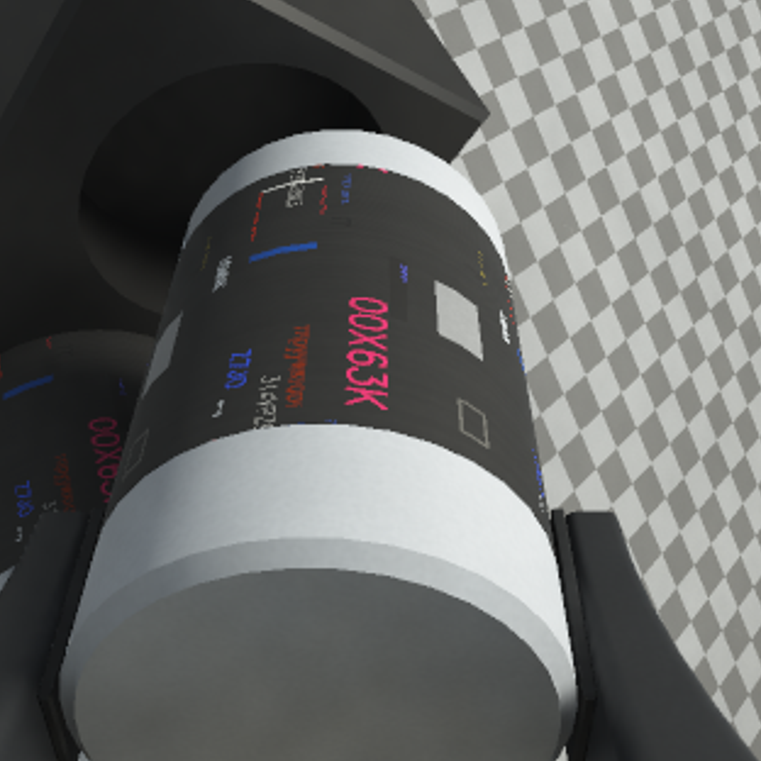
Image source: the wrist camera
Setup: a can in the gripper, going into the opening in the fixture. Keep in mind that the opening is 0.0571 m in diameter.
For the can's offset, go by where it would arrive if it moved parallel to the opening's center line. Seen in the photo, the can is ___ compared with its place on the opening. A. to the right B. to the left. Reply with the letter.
A

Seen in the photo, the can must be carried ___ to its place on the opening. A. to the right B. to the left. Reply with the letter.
B

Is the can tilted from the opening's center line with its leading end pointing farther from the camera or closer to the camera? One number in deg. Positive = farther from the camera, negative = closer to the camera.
15

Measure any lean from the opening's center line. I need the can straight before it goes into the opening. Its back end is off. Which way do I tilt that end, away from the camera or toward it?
Away from the camera.

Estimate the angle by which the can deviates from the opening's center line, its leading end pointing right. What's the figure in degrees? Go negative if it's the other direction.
15

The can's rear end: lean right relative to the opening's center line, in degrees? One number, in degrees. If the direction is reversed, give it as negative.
-15

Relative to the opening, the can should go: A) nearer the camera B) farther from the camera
A

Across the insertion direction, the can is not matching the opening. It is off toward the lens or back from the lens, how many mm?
Back from the lens, 7 mm.

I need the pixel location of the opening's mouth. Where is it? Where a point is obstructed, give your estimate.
(241, 204)

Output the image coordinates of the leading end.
(344, 272)

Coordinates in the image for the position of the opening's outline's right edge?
(386, 144)

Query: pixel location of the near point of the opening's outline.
(183, 78)

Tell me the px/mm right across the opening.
5.6

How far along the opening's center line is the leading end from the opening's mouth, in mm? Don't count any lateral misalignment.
19 mm

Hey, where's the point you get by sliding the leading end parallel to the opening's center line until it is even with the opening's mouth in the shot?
(314, 206)

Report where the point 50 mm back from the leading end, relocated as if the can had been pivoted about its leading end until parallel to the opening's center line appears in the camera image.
(446, 495)
